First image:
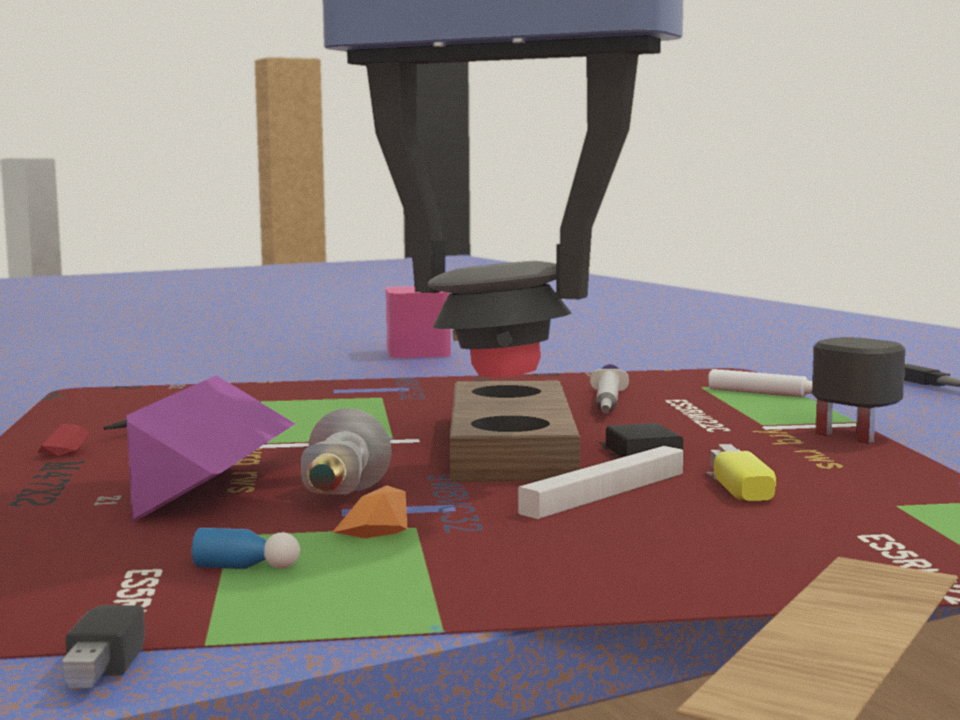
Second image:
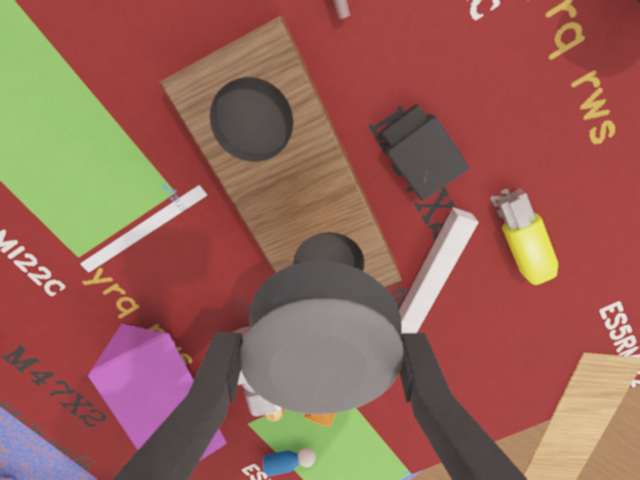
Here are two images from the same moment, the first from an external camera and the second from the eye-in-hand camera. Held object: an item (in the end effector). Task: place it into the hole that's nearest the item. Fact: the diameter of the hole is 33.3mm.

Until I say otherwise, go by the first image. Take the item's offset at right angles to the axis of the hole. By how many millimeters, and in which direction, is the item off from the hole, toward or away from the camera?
2.2 mm toward the camera
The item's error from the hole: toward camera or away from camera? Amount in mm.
Toward camera, 2.2 mm.
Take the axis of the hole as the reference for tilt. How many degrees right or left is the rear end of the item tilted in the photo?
5.5° left.
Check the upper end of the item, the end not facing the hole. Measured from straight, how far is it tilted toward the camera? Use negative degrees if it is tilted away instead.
-2.8°
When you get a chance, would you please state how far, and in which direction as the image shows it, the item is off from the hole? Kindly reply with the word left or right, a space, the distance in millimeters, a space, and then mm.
left 1.2 mm
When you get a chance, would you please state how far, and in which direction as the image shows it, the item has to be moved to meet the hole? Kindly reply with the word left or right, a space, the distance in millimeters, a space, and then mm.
right 1.2 mm
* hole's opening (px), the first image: (510, 423)
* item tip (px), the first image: (507, 372)
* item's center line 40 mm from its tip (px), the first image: (497, 276)
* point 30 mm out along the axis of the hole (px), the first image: (510, 352)
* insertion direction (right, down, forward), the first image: [0.01, 0.99, 0.16]
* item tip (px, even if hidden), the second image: (329, 295)
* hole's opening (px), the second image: (328, 264)
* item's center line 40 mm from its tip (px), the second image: (319, 360)
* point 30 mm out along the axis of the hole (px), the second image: (330, 301)
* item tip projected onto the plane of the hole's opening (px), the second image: (328, 269)
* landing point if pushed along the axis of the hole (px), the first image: (507, 424)
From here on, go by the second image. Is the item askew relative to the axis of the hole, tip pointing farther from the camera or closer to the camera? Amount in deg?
farther, 0.6°
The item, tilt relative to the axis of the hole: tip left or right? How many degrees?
right, 6.1°
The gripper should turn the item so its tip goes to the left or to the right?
So the tip goes to the left.
